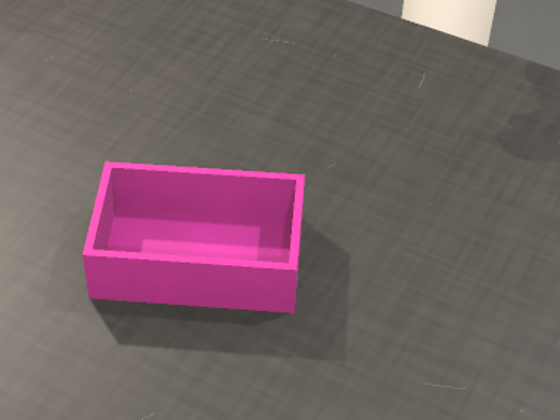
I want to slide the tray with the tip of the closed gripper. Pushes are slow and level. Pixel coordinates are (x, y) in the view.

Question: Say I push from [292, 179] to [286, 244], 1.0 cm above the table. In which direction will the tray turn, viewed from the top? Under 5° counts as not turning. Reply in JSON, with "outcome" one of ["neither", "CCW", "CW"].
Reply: {"outcome": "CW"}
